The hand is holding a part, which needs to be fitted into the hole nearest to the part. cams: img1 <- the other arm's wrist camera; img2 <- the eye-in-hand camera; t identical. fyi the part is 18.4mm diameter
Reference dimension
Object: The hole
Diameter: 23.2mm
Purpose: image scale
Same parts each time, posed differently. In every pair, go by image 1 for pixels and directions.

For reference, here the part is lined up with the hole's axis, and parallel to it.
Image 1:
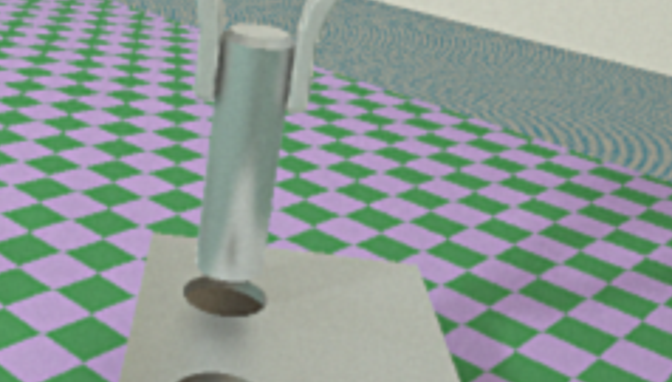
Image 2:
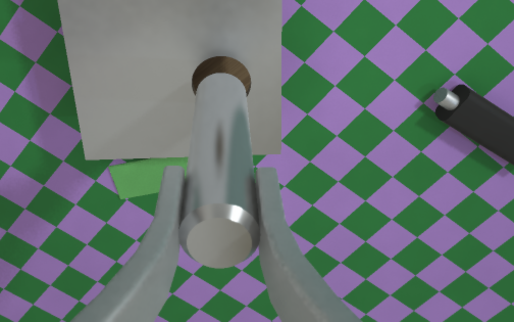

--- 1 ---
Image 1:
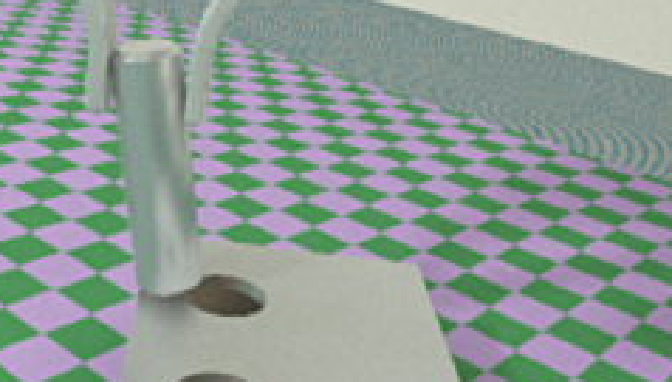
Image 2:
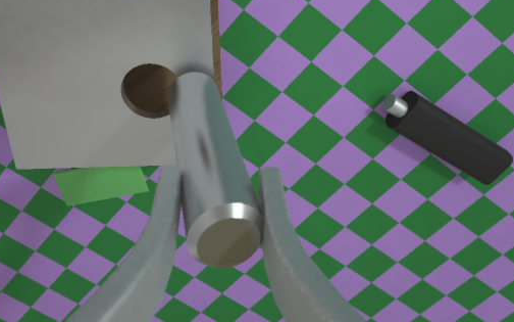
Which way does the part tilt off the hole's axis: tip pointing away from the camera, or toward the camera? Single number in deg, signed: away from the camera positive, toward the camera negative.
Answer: -1

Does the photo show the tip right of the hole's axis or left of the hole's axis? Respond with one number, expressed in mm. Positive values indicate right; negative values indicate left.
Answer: -15.3

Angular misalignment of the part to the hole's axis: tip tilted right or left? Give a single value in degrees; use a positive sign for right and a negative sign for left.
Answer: 11
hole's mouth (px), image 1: (225, 295)
